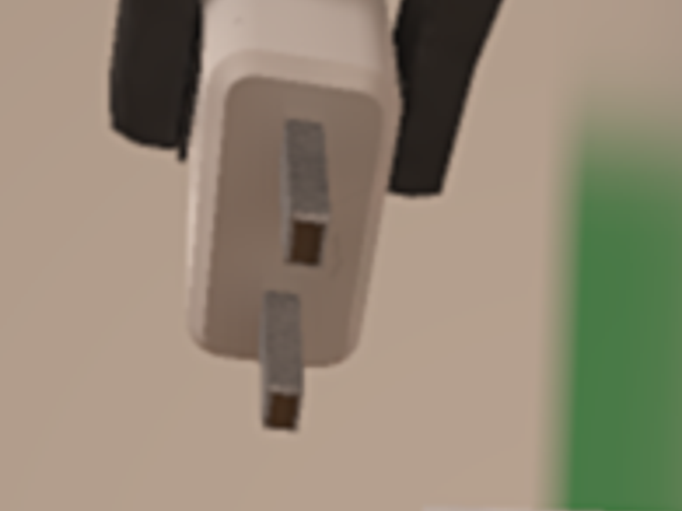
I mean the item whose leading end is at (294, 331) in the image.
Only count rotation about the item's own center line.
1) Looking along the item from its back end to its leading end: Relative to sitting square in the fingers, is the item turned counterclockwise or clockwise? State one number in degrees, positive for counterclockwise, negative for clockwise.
-5

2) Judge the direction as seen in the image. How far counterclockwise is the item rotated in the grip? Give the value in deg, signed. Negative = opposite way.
5
